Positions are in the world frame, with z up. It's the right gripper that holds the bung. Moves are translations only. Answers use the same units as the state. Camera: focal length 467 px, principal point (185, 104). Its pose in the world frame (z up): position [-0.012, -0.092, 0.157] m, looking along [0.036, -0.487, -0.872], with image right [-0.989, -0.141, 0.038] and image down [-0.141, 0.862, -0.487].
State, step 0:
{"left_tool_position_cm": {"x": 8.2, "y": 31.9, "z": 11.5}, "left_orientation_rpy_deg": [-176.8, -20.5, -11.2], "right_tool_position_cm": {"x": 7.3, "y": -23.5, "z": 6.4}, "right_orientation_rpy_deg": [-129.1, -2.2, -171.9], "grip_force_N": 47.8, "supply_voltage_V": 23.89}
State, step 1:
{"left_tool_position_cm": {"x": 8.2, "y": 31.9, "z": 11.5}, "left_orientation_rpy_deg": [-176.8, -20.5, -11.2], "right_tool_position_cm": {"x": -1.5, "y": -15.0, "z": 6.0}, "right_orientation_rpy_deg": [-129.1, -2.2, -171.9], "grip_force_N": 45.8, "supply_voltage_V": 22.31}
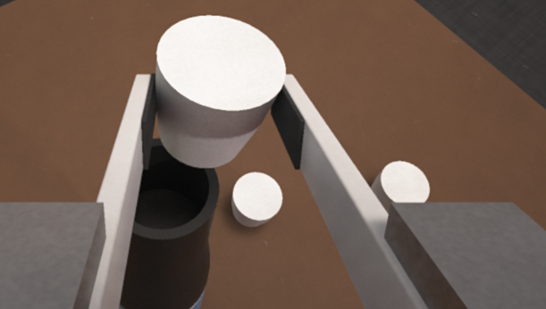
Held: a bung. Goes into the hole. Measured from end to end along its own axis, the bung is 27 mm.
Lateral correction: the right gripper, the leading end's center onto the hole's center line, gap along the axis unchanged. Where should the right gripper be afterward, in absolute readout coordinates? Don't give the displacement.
{"x": -0.6, "y": -14.5, "z": 6.1}
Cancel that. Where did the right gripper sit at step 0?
{"x": 7.3, "y": -23.5, "z": 6.4}
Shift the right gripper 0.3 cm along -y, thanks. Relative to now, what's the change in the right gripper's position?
{"x": 0.0, "y": -0.3, "z": 0.0}
